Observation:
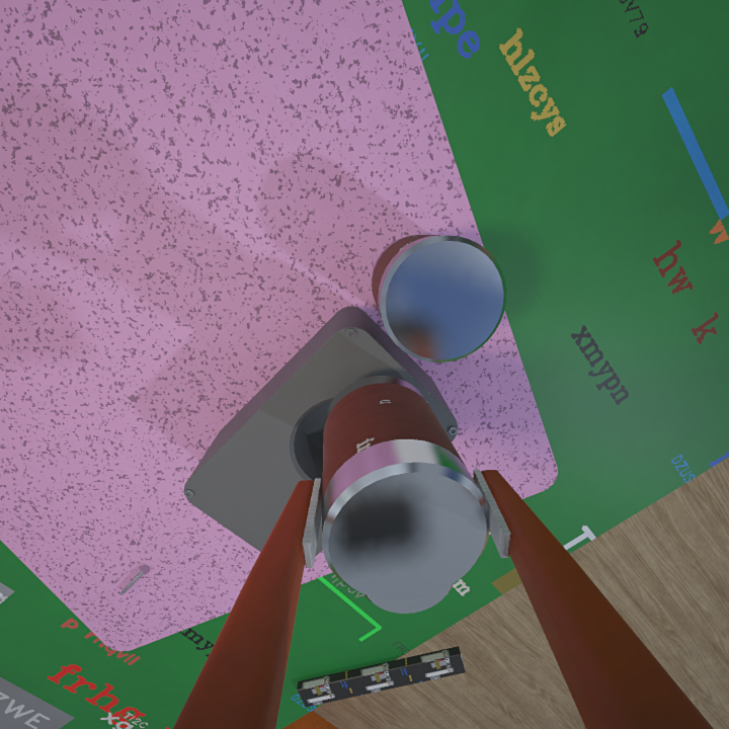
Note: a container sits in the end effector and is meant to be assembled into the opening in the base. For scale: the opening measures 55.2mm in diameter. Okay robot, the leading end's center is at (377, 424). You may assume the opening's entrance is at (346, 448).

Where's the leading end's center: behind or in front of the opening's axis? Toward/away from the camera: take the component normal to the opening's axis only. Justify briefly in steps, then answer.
Leading end at (377, 424), opening at (346, 448)
Gap along the axis ≈ 8.9 mm
Pushed straight in, it lands at (376, 416)
Its miss has a component of 30.2 px toward the viewer
Scale that way ≈ 1.73 px/mm
Offset = 30.2 / 1.73 = 17.5 mm
Answer: in front

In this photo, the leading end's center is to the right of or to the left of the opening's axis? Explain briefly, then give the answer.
Leading end at (377, 424), opening at (346, 448)
Gap along the axis ≈ 8.9 mm
Pushed straight in, it lands at (376, 416)
Its miss has a component of 32.0 px to the right
Scale that way ≈ 1.95 px/mm
Offset = 32.0 / 1.95 = 16.4 mm
Answer: right
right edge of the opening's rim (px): (399, 445)
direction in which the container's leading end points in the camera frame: [-0.09, -0.33, 0.94]
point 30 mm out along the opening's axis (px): (346, 484)
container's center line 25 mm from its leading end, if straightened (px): (382, 452)
